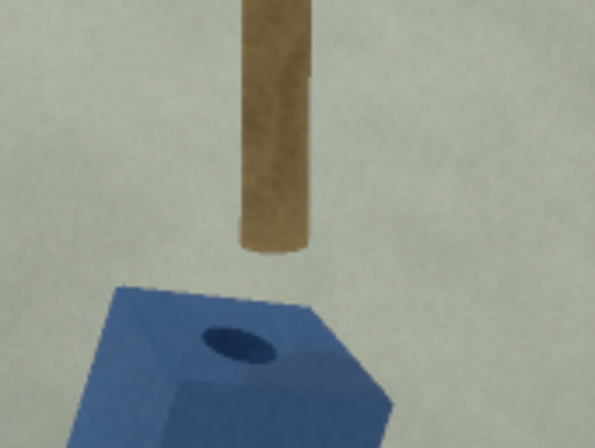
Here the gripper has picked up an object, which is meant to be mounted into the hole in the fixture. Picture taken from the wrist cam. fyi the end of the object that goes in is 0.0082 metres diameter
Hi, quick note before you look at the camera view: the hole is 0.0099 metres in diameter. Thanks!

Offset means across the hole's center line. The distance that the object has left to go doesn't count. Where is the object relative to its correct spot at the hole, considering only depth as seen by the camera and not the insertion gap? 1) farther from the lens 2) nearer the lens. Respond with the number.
2
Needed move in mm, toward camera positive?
-5 mm
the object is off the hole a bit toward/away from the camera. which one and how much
toward, 5 mm
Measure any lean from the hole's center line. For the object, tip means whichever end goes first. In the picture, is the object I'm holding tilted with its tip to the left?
No
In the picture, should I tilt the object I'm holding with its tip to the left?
Yes
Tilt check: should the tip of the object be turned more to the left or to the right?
left
